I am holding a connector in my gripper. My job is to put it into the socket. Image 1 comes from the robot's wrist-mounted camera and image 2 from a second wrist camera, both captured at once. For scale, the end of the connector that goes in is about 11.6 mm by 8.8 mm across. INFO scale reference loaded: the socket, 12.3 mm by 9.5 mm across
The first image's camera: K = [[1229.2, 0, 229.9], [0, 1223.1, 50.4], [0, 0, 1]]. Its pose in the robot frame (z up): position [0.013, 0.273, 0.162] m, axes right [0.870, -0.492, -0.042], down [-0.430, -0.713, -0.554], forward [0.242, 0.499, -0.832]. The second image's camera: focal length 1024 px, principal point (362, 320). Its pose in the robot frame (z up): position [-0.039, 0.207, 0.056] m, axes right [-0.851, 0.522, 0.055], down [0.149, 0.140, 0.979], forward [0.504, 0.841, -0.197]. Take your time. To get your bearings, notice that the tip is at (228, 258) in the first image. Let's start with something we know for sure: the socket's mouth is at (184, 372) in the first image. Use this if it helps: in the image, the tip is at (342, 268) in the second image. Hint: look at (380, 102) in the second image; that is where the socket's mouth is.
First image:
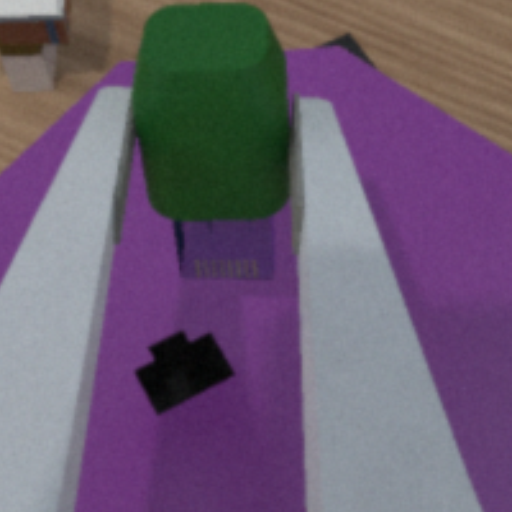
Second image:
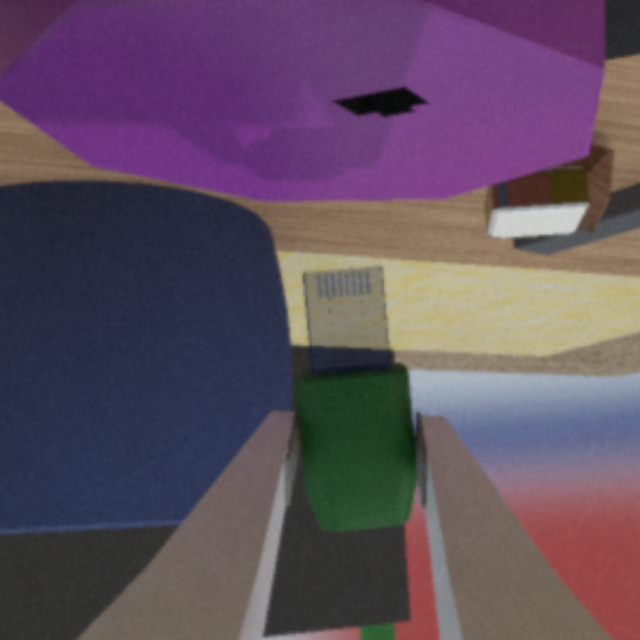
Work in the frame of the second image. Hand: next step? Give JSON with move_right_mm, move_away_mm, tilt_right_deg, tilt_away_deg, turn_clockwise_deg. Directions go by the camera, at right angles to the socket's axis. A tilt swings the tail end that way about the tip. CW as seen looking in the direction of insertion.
{"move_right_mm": 4.8, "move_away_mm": -5.9, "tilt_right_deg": -7, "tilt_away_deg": -11, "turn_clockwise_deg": -32}
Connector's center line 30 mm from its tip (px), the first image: (210, 87)
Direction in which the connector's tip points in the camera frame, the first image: [0.07, 0.74, 0.67]
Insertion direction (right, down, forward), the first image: [-0.05, 0.59, 0.80]
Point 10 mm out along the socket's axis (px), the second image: (378, 168)
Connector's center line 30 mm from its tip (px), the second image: (360, 469)
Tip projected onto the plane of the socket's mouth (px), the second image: (347, 114)
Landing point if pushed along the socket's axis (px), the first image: (221, 335)
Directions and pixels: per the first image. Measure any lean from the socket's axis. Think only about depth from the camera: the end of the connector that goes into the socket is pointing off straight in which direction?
Toward the camera
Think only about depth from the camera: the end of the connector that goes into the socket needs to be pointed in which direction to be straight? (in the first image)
Away from the camera
